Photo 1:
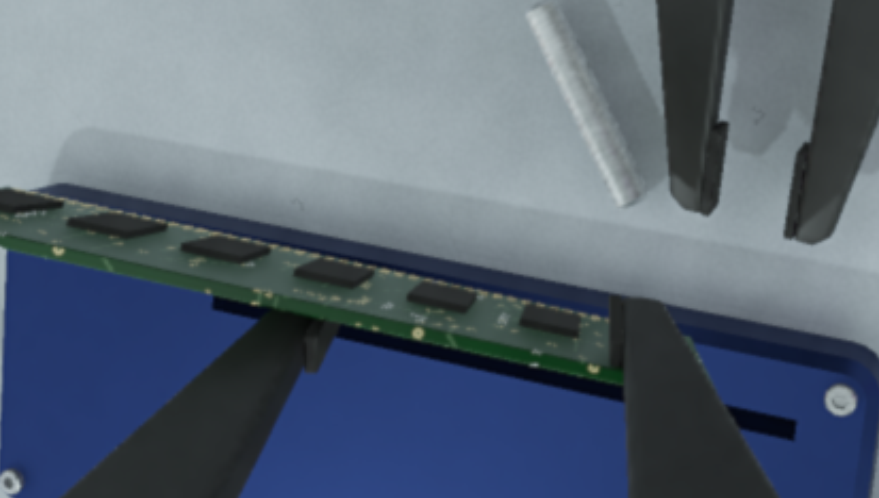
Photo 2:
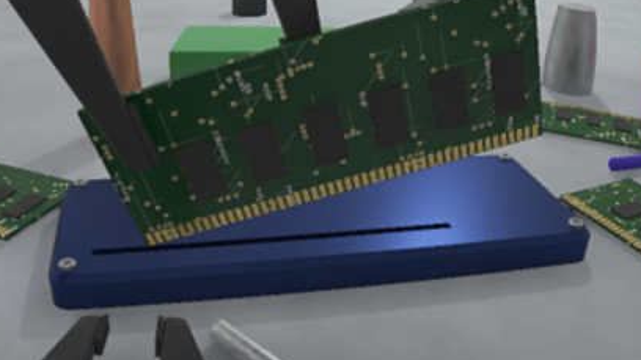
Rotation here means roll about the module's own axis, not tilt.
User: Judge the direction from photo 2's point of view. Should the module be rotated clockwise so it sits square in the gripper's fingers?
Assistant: no
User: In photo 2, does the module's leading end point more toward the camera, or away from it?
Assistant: away
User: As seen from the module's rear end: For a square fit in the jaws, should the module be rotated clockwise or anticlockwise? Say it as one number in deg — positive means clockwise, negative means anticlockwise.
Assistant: -12
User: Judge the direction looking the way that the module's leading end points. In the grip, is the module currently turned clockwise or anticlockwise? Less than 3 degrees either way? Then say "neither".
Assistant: clockwise
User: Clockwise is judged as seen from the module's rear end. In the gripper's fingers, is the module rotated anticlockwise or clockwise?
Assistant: clockwise
